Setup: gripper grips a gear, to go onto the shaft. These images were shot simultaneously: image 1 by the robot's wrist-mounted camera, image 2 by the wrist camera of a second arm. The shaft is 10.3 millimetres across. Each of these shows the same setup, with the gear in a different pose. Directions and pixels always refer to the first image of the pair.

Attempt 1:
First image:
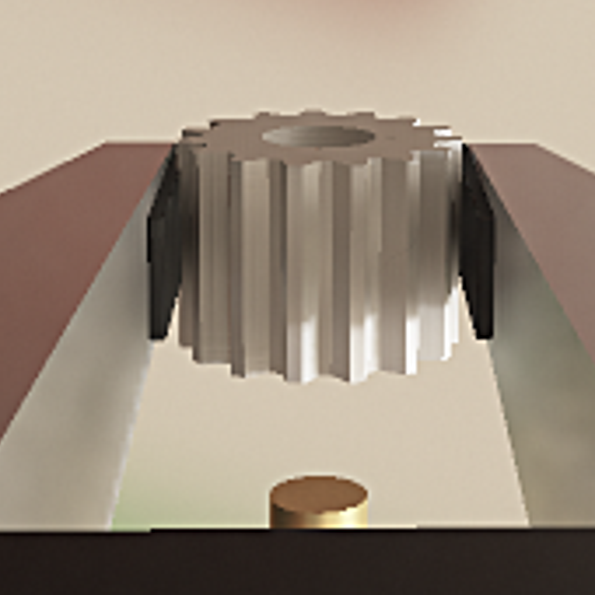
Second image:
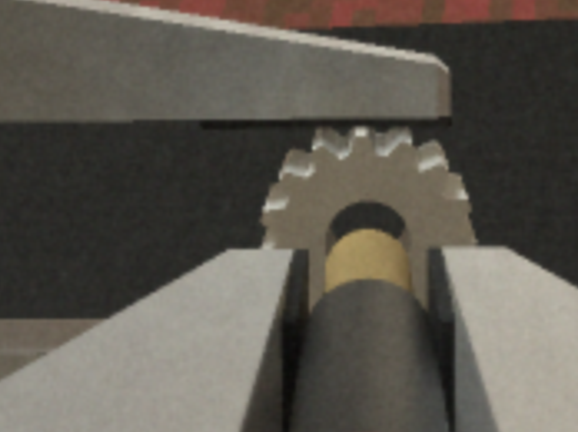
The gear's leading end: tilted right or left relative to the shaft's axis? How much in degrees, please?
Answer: 0.0°
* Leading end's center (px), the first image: (319, 338)
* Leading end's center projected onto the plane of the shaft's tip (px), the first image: (318, 494)
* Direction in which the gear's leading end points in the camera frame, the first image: [-0.01, 0.98, 0.21]

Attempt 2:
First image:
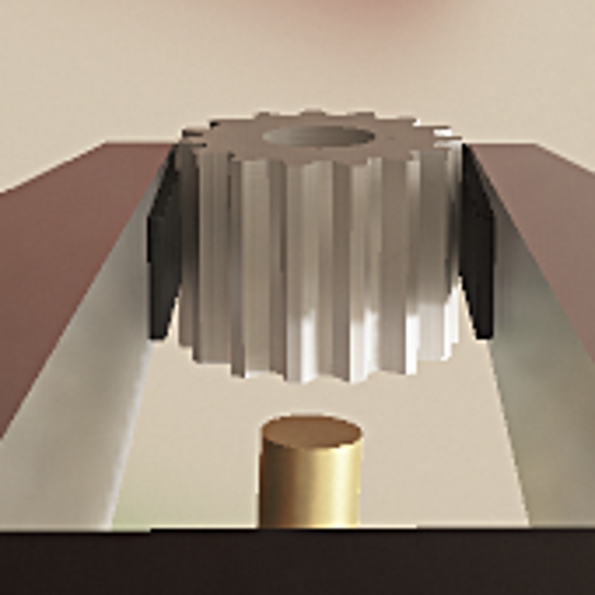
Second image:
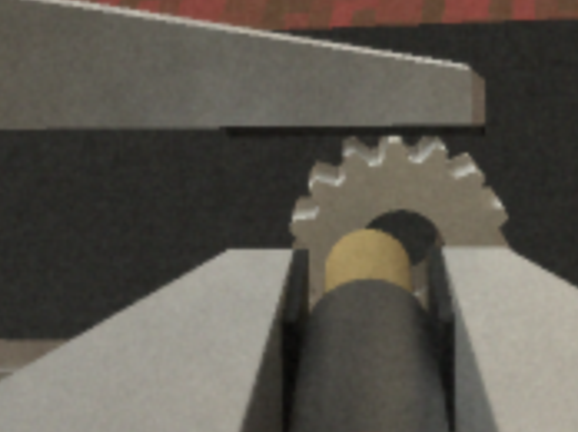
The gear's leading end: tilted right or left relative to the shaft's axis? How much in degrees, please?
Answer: 2.5° right
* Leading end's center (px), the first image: (319, 338)
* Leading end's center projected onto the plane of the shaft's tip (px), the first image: (315, 418)
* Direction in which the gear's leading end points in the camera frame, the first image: [-0.01, 0.98, 0.21]

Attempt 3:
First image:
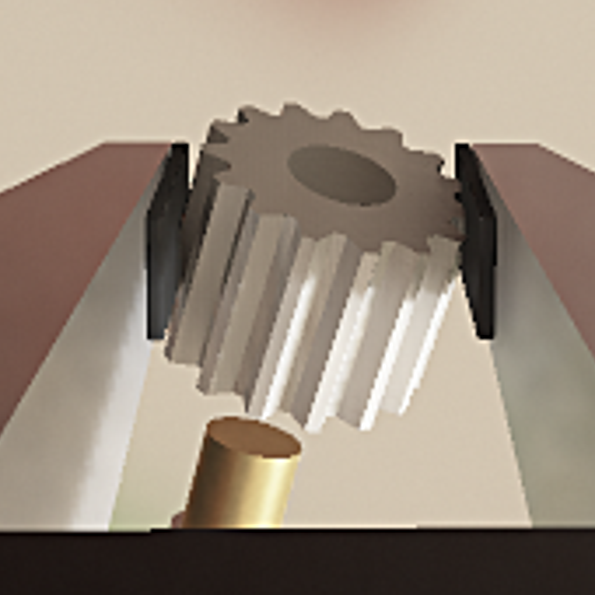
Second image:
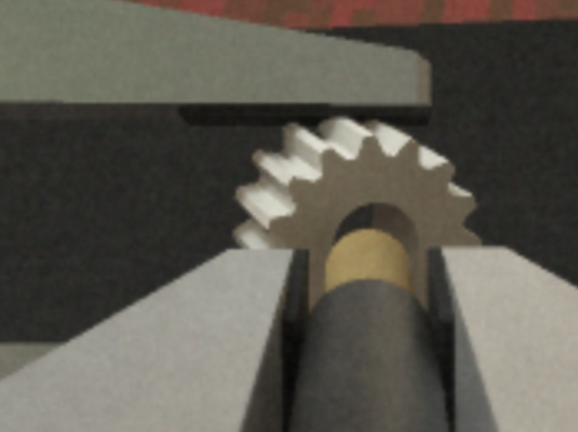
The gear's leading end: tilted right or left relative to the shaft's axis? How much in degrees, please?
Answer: 2.2° left
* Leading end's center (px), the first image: (288, 346)
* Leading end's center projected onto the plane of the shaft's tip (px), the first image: (263, 436)
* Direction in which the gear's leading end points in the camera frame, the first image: [-0.29, 0.85, 0.45]

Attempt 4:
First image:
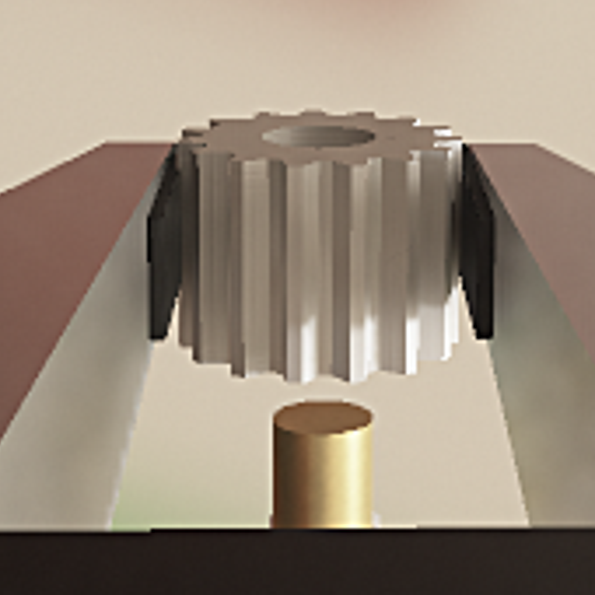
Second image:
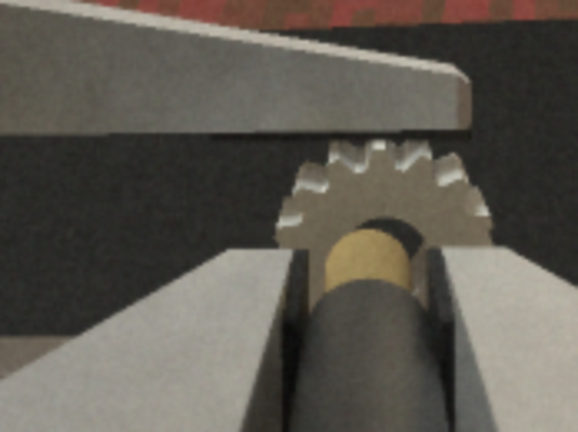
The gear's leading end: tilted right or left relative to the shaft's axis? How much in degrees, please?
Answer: 0.0°
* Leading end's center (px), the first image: (319, 338)
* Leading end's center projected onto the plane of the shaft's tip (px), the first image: (318, 409)
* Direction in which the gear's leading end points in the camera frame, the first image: [-0.01, 0.98, 0.21]

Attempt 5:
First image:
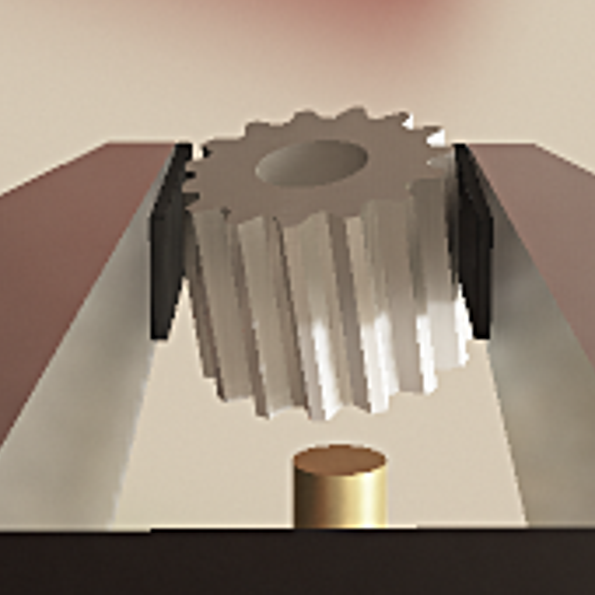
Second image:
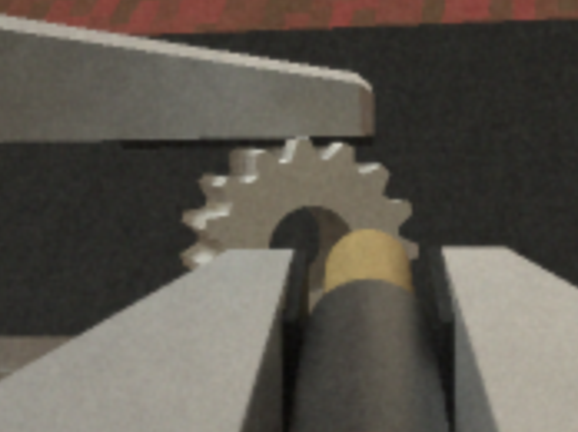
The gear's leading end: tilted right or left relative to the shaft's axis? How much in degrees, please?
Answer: 7.3° right
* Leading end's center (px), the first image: (338, 347)
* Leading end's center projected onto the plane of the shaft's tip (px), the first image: (337, 482)
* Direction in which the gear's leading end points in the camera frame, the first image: [0.11, 0.91, 0.40]

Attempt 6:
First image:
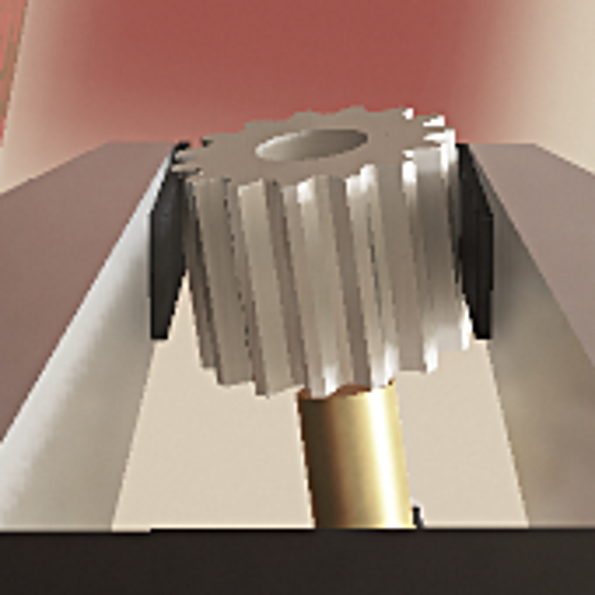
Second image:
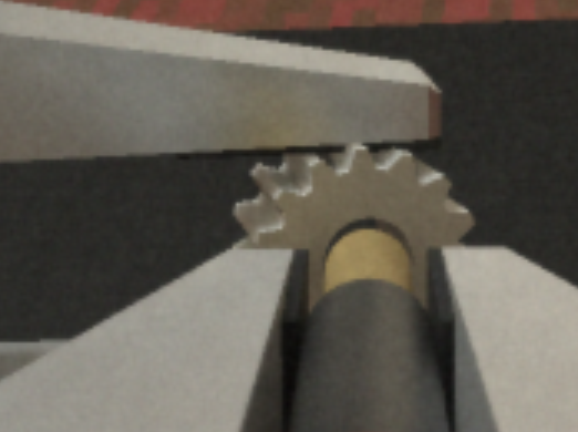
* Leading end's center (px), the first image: (338, 341)
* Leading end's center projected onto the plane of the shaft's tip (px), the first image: (344, 386)
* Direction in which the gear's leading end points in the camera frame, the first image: [0.12, 0.96, 0.27]
